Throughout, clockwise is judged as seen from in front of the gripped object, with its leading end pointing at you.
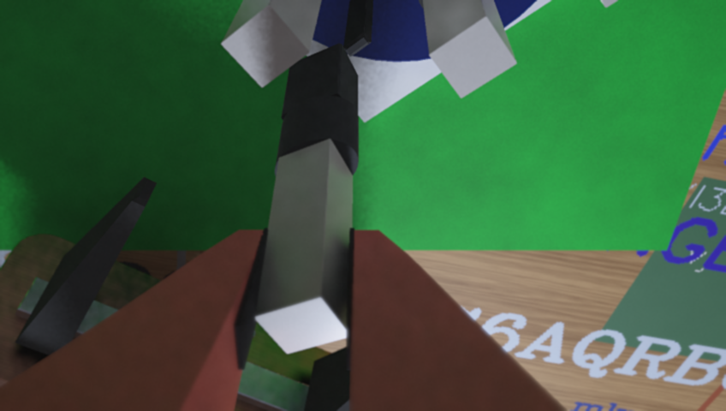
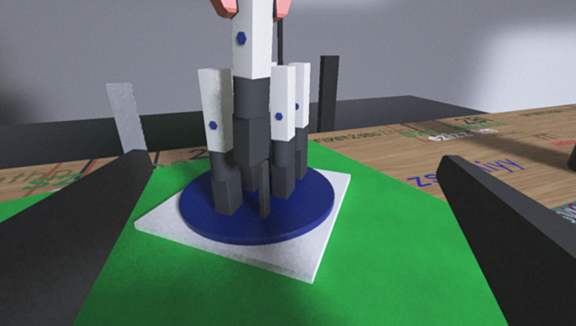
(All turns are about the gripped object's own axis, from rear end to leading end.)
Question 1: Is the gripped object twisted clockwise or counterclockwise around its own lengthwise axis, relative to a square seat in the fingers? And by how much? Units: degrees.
clockwise, 24.4°
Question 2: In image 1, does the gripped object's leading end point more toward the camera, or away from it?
away
